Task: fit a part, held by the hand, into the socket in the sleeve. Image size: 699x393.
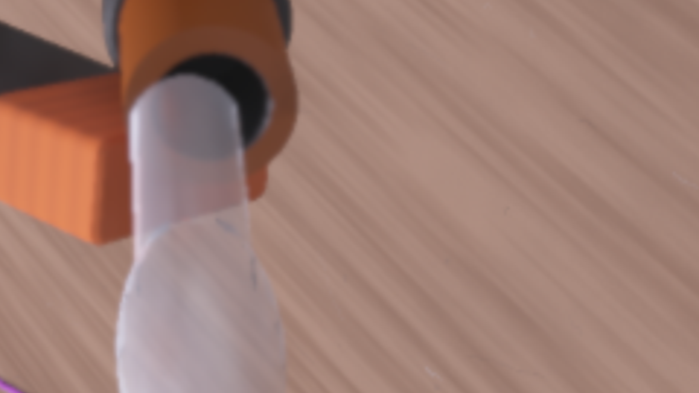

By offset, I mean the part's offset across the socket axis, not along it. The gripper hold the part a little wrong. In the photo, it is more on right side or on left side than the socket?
Left side

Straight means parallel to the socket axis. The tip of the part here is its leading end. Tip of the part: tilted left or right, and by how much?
Right by 2°

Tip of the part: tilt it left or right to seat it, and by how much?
Left by 2°

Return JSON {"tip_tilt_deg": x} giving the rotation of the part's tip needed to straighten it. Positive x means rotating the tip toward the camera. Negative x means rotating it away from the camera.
{"tip_tilt_deg": -13}

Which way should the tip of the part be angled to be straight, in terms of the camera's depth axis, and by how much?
Away from the camera, 13°
